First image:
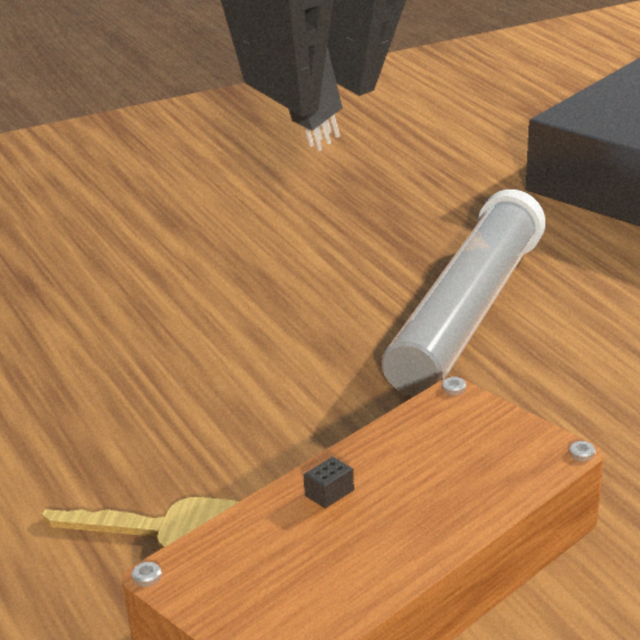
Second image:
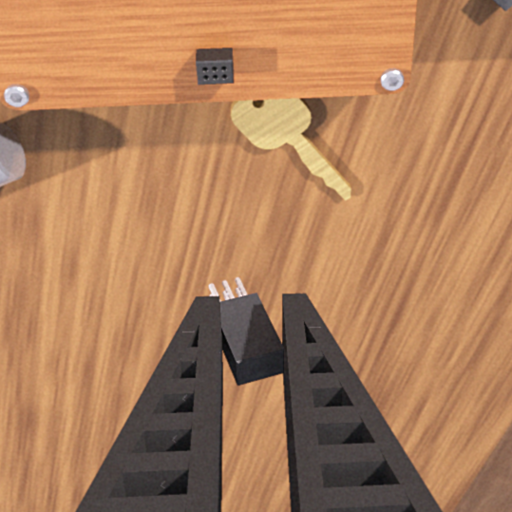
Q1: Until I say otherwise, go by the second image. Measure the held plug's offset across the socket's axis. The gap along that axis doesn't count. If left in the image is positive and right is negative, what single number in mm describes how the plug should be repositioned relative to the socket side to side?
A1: +3 mm
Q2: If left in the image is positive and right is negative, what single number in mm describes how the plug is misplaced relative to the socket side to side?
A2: -3 mm
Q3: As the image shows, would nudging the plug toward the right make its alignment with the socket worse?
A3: Yes
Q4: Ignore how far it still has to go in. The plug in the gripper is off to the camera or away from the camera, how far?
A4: To the camera, 7 mm.
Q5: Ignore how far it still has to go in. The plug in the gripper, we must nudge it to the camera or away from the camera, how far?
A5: Away from the camera, 7 mm.
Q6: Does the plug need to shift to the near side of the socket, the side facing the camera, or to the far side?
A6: far
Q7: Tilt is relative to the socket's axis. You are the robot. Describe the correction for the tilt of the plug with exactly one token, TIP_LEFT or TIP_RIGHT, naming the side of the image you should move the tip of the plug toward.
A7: TIP_RIGHT
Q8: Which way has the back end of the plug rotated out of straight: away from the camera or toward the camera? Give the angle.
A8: Toward the camera, 4°
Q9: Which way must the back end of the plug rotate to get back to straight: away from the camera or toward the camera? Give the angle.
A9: Away from the camera, 4°
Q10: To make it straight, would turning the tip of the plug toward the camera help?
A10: Yes
